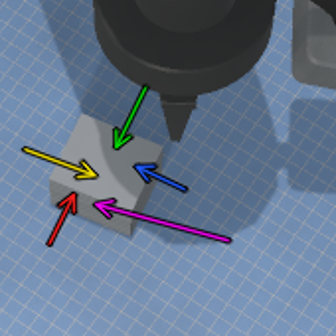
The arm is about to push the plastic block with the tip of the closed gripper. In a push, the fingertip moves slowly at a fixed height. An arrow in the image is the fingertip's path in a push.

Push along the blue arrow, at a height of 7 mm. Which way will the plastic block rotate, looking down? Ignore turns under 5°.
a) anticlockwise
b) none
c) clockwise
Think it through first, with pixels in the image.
The push goes from [185, 189] to [136, 166].
In the image, it goes mostly left.
The center of mass is at [106, 175]. Projected to the push's height, it's at [106, 182].
The push's line passes above the center of mass.
Pushing left, above the center of mass, turns it counterclockwise.
Answer: a
